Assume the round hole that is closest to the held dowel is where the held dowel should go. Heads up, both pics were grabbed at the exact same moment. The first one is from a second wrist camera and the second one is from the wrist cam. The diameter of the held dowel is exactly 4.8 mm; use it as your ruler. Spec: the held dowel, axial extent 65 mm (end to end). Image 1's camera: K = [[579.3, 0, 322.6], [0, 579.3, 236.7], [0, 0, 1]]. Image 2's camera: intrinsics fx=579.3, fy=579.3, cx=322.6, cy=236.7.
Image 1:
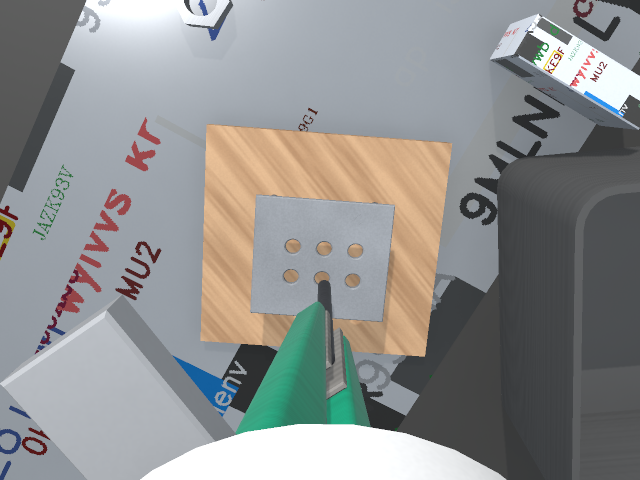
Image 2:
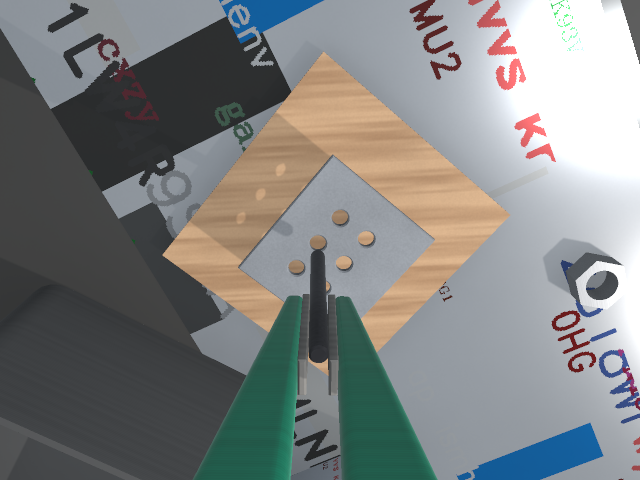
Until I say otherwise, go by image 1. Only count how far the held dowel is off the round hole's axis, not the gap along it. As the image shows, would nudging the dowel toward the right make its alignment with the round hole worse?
Yes
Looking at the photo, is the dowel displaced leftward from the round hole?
No
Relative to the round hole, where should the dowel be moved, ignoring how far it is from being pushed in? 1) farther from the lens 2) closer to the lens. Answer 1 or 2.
1
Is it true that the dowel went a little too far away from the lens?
No
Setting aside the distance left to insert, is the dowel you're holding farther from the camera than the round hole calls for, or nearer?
Nearer
